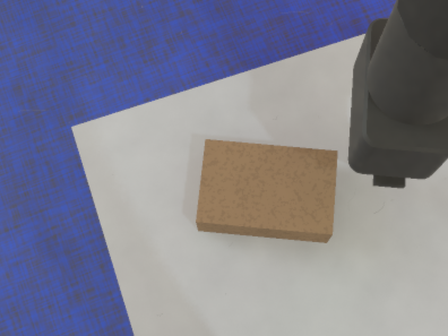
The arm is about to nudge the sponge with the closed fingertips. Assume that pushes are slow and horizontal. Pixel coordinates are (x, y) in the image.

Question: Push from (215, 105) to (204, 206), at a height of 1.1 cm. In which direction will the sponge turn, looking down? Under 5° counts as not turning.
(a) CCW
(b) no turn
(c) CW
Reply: a
